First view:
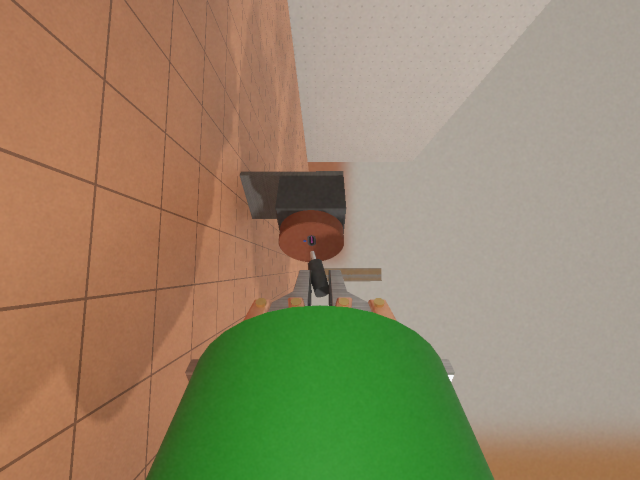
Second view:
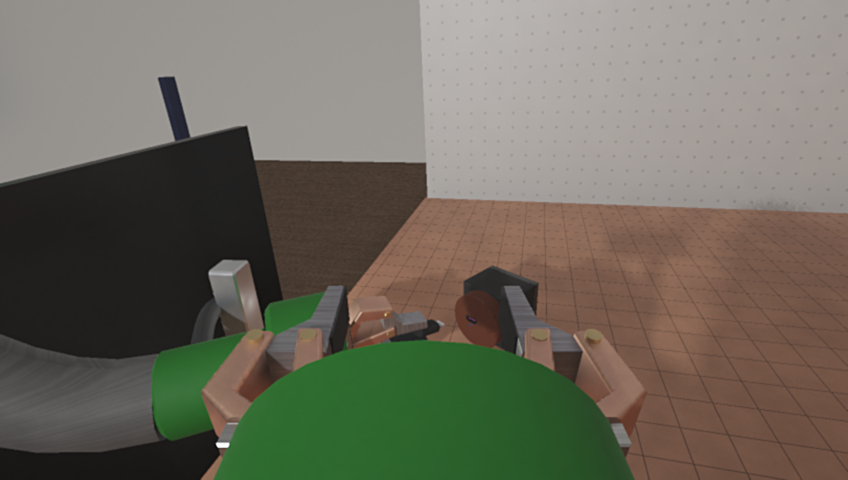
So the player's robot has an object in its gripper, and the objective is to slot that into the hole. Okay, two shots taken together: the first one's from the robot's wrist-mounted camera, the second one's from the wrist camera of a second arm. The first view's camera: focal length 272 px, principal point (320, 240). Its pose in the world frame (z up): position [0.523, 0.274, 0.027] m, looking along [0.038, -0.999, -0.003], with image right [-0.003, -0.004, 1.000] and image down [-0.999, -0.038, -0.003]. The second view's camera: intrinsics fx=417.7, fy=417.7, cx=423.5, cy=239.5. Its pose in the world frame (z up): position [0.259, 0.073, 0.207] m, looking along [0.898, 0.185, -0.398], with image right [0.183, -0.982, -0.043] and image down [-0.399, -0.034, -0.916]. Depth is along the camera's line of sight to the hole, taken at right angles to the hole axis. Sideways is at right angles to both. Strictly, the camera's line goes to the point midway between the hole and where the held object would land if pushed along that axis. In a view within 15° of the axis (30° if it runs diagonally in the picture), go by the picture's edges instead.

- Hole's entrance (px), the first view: (311, 240)
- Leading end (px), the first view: (312, 254)
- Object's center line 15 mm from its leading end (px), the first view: (318, 276)
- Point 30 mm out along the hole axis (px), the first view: (310, 280)
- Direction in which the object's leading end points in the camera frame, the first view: [-0.23, -0.75, 0.61]
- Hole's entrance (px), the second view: (471, 319)
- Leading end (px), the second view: (441, 323)
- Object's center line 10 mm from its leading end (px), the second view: (431, 326)
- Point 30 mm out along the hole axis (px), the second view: (444, 337)
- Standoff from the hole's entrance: 0.0202 m
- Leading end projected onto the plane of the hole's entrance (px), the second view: (459, 312)
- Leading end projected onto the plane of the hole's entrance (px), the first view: (312, 228)
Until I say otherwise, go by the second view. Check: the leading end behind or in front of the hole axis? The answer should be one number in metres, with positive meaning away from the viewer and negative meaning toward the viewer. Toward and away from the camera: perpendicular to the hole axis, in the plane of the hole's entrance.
0.0081
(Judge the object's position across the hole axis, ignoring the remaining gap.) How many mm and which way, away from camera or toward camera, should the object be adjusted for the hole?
8.1 mm toward the camera.
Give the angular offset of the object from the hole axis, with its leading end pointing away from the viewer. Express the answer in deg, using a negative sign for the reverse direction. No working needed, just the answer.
9
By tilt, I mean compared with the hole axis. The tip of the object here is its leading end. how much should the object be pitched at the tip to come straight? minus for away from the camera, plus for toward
+9°
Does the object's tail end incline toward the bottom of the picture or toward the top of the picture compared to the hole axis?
Up
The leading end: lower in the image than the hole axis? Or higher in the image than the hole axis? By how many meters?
0.0097 m higher
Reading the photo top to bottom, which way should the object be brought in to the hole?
Toward the bottom
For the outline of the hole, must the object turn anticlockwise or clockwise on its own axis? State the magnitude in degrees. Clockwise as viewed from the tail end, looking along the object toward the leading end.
0°
